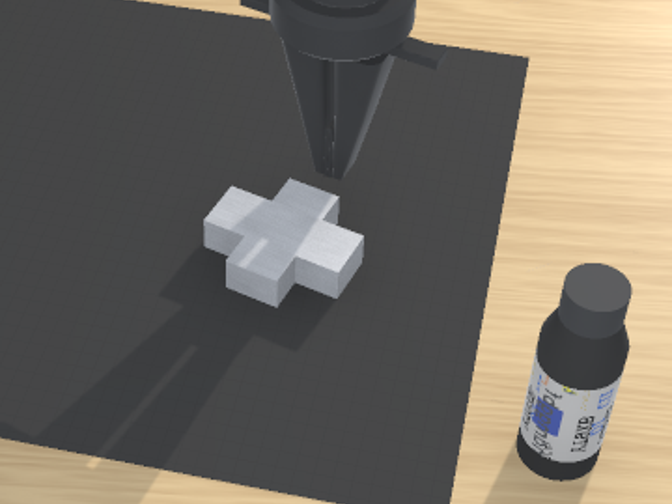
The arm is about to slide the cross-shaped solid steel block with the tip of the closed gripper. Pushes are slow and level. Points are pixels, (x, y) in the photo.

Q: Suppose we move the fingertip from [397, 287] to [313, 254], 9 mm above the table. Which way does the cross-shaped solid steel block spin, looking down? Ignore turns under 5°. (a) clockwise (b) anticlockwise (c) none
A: c

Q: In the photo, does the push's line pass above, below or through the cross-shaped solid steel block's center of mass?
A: Through it

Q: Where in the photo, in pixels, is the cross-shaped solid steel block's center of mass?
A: [283, 241]

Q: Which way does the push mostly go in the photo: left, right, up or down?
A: left
